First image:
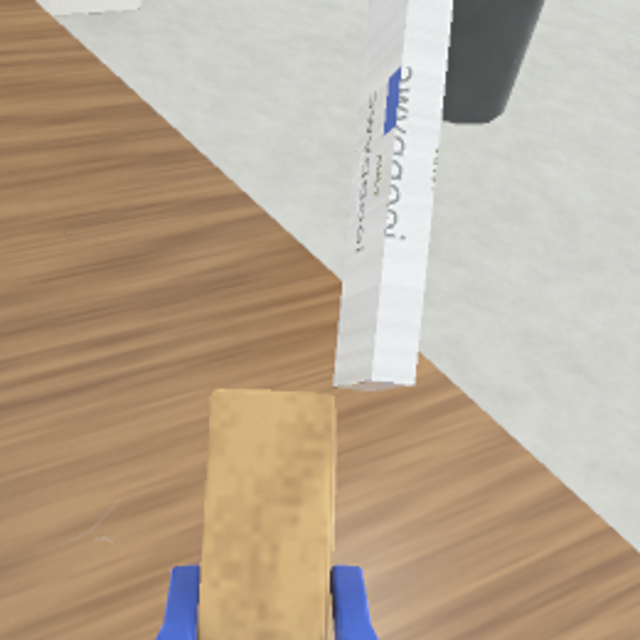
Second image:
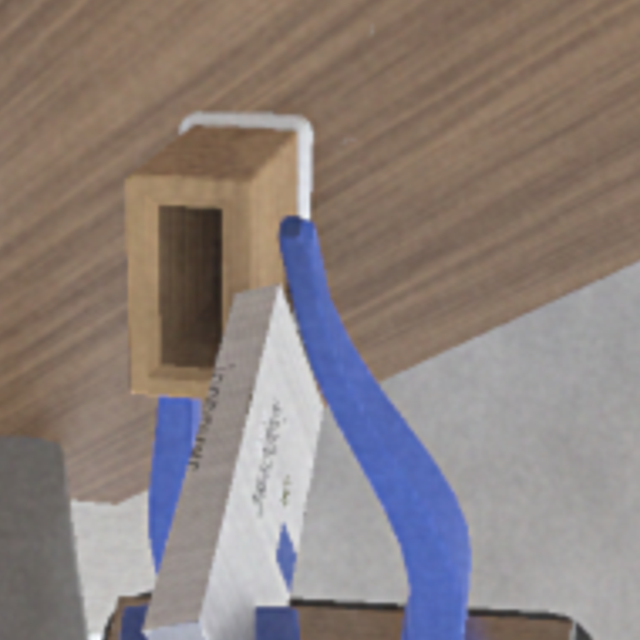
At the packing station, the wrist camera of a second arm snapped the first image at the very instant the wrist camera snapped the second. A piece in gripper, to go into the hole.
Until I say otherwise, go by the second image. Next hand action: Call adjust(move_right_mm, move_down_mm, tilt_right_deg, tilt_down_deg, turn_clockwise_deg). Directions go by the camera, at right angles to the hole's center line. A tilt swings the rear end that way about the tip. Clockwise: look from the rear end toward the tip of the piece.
adjust(-13.3, -6.2, -3, -14, 17)
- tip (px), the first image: (371, 386)
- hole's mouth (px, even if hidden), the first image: (278, 421)
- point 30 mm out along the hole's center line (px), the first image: (288, 228)
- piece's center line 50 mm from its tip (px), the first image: (407, 18)
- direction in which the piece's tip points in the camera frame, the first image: [-0.09, 0.99, 0.10]
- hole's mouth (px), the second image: (188, 291)
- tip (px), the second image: (280, 351)
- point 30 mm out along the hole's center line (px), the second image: (132, 357)
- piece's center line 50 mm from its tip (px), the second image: (227, 587)
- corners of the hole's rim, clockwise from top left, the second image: (155, 207), (220, 210), (219, 372), (157, 368)
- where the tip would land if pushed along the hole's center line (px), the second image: (285, 342)
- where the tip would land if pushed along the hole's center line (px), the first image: (370, 412)
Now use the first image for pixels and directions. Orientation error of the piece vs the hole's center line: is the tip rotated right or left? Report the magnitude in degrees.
left, 3°
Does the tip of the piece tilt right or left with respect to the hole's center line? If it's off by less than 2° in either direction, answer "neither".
left
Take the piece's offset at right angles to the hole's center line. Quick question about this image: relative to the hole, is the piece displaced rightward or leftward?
It's displaced rightward.
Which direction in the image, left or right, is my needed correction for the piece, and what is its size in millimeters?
Left, 13.1 mm
